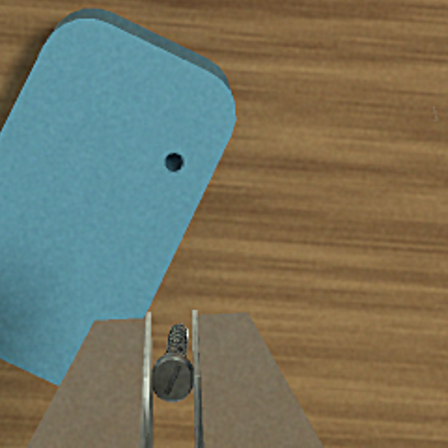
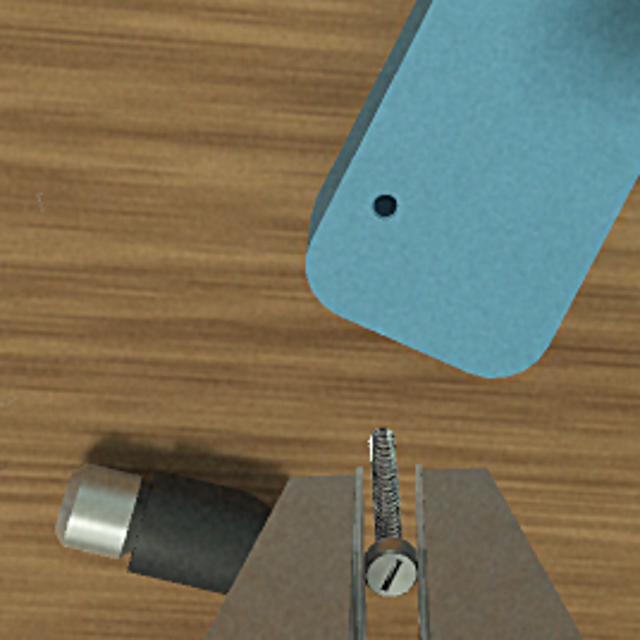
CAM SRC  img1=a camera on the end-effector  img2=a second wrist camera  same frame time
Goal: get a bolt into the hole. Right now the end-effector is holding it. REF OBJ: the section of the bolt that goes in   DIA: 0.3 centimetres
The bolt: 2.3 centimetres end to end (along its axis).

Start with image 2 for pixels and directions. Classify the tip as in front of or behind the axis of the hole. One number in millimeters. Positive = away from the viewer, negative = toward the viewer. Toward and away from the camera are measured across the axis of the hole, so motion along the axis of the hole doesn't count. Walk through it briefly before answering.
Image 2: tip at (382, 437), hole at (385, 206)
Image 1: tip at (178, 333), hole at (173, 162)
Let g be the gap along the axis, d the offset away from image 2's camera, and s the offset to the right in image 2
s ≈ -0.4 mm
In image 2 it looks 26.1 mm out along the axis: 0.37 g + 0.93 d = 26.1
In image 1 it looks 24.4 mm out along the axis: 0.23 g - 0.97 d - 0.02 s = 24.4
Solving: g = 83.8 mm, d = -5.3 mm
Final answer: -5.3

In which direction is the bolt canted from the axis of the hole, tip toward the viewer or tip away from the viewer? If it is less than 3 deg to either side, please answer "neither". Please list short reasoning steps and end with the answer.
Tip at (382, 437)
20 mm back along its center line: (390, 554)
If it were straight, that would be at (381, 537)
The difference has a component of 18.7 px away from the viewer
At about 8.9 px/mm, that's 18.7 / 8.9 = 2.1 mm
Its rear end leans asin(2.1 / 20) = 6° that way, so its tip points toward the viewer
Final answer: toward
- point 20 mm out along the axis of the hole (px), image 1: (174, 187)
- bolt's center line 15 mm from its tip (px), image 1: (174, 362)
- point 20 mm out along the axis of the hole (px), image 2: (385, 255)
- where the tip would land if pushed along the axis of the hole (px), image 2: (383, 176)
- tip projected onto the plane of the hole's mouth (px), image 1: (175, 188)

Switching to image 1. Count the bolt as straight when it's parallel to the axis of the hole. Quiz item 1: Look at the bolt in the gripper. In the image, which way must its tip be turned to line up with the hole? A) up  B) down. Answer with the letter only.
A

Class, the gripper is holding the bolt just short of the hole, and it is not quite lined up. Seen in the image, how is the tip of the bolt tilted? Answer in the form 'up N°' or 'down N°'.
down 6°
